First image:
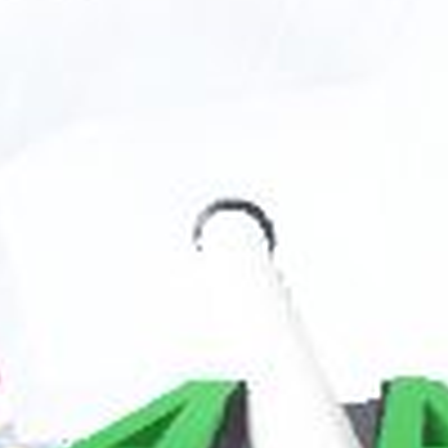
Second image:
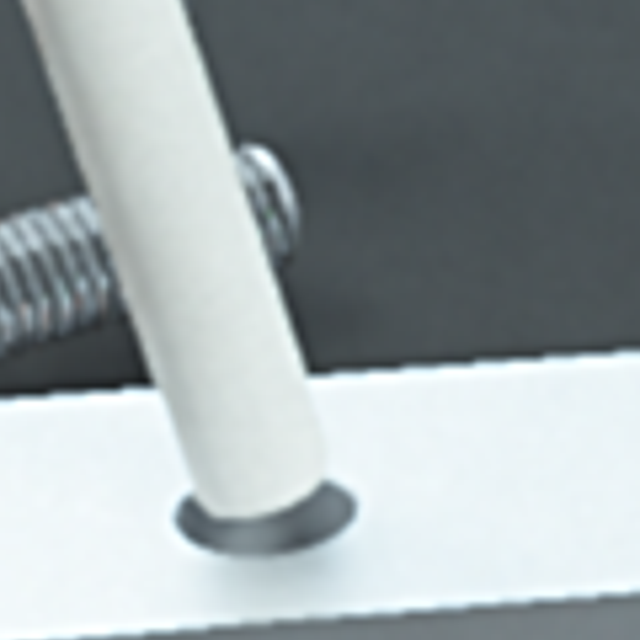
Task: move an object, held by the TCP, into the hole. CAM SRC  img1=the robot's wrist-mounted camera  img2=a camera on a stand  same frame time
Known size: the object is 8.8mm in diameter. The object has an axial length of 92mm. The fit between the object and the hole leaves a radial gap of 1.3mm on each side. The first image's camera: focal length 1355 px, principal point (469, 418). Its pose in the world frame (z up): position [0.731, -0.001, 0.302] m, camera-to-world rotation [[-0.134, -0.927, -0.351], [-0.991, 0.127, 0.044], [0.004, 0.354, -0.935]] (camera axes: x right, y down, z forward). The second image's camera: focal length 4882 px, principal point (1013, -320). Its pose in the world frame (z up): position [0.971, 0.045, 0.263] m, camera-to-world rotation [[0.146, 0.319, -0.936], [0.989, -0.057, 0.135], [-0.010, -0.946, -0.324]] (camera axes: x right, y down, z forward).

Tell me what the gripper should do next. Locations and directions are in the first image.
Tilt the object's back end 14° to the left, pivoting on its leading end. Then guide it straight in.
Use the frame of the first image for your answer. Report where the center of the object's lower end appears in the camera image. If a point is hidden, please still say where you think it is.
(231, 240)
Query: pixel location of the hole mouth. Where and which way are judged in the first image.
(235, 238)
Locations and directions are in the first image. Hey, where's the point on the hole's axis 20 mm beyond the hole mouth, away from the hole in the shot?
(210, 274)
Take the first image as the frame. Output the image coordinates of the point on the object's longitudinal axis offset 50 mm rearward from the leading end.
(269, 345)
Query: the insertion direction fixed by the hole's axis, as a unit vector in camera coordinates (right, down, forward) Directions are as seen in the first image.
[0.00, -0.35, 0.94]
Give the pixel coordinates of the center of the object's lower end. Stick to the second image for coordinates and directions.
(266, 484)
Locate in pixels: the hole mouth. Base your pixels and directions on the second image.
(266, 510)
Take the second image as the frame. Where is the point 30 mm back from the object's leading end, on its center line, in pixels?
(122, 61)
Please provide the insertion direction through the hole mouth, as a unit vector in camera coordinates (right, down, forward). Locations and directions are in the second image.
[0.01, 0.95, 0.32]
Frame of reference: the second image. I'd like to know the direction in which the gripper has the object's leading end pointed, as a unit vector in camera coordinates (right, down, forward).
[0.24, 0.92, 0.32]
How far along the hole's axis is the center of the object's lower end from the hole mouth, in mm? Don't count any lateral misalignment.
1.9 mm
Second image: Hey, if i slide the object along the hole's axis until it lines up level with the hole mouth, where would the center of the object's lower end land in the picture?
(268, 512)
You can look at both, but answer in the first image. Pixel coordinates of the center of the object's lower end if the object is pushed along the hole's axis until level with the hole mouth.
(234, 237)
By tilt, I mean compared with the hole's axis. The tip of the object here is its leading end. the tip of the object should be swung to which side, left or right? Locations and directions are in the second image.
left
